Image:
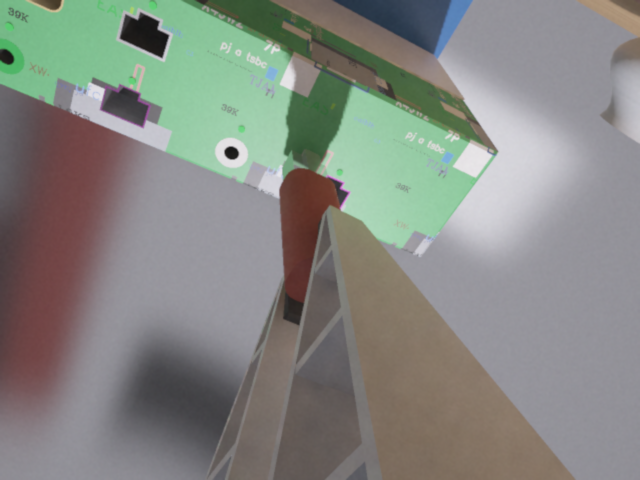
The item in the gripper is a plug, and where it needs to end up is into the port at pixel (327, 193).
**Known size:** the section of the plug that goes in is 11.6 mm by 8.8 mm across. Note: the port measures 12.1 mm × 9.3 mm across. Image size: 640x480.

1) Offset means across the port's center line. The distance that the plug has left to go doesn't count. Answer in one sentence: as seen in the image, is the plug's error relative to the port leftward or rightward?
Its error is leftward.
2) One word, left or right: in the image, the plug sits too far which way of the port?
left
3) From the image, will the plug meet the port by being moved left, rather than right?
No
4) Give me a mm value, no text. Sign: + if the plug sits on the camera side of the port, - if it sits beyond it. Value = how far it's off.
11.2
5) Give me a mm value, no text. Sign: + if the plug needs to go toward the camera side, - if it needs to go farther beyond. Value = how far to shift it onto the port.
-11.2
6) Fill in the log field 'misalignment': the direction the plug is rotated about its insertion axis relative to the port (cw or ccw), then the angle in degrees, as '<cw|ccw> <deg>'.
cw 3
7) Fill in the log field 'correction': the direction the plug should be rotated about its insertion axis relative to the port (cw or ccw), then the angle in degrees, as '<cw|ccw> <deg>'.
ccw 3
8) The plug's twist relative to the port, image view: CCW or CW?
CW
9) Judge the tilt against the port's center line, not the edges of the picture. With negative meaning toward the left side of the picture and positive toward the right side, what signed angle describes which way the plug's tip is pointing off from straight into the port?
-5°
